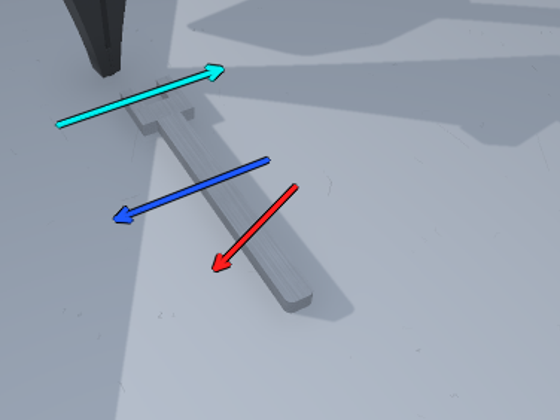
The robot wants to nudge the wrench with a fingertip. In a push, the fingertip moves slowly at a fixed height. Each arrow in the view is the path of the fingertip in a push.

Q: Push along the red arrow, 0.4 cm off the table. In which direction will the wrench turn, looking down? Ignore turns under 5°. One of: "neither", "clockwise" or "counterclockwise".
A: clockwise
